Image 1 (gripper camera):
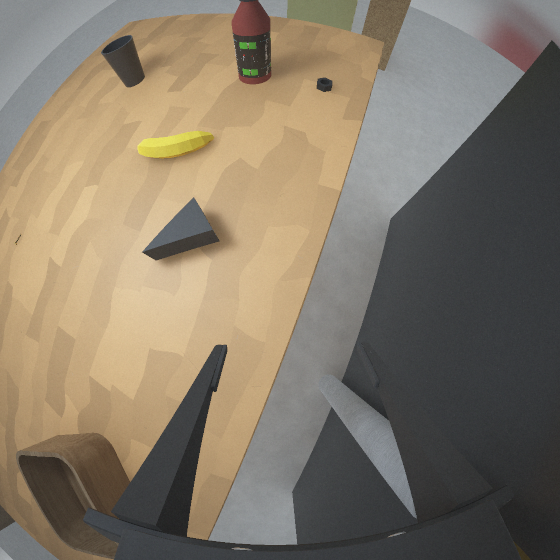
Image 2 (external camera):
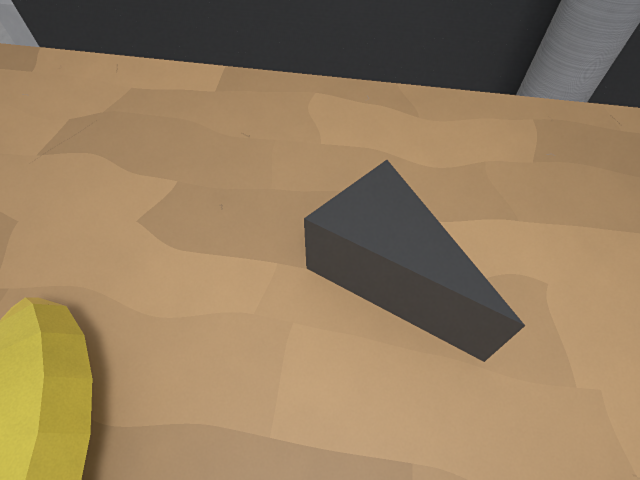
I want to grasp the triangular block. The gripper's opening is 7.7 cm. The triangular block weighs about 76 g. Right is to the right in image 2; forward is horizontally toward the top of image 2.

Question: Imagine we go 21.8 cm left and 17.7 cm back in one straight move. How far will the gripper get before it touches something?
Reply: All the way
